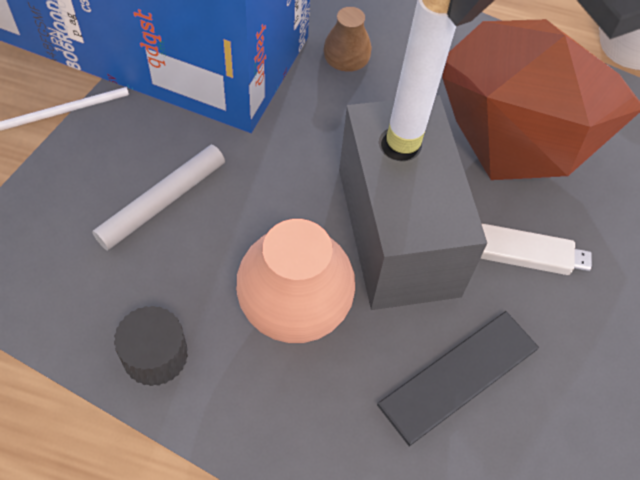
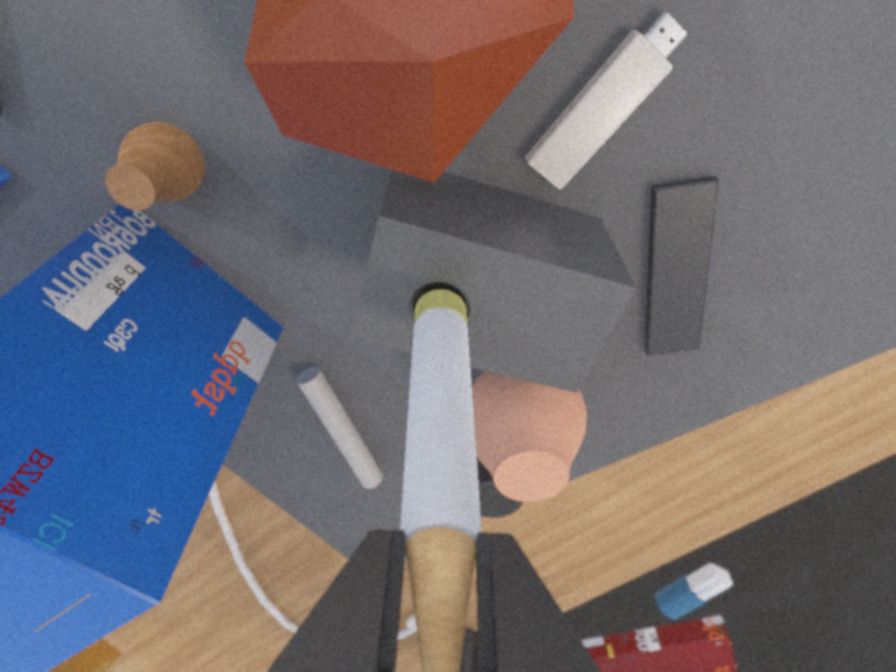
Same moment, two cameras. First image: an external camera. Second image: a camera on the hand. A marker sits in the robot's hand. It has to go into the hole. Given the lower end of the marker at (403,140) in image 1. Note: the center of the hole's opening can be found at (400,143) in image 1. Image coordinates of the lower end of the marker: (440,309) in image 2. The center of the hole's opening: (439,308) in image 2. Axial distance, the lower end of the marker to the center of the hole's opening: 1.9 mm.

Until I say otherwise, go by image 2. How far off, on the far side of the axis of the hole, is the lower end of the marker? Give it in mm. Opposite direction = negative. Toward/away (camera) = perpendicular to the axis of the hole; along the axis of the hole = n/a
-1
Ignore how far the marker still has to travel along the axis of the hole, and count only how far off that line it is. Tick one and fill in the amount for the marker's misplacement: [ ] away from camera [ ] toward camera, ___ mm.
Toward camera, 1 mm
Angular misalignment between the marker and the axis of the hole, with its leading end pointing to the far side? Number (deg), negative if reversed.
0
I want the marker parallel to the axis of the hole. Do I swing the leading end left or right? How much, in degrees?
right, 1°
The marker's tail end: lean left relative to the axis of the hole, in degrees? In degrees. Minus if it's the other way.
-1
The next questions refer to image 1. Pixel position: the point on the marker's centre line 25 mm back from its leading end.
(415,94)
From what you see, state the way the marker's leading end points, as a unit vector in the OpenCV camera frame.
[-0.06, 0.48, 0.88]
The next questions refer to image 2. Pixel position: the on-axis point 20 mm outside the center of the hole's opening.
(436,358)
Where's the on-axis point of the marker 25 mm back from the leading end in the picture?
(440,375)
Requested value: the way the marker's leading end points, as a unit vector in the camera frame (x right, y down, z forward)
[-0.01, -0.58, 0.81]
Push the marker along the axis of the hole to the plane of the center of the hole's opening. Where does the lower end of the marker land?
(440,305)
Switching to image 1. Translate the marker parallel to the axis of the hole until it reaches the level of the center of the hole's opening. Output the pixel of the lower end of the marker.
(403,143)
